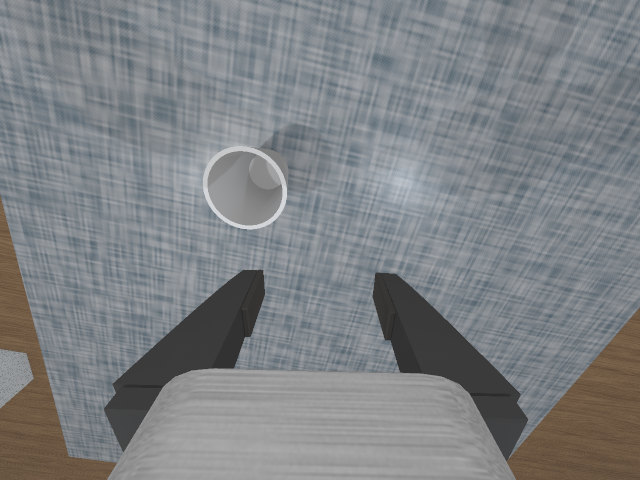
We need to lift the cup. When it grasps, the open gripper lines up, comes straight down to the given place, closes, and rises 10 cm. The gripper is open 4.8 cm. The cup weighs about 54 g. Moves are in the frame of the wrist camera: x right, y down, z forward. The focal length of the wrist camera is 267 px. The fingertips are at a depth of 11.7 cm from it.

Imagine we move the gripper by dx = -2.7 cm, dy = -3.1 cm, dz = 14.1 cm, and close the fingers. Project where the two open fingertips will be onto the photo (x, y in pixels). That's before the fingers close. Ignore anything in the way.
(267, 227) and (316, 228)

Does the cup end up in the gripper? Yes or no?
No
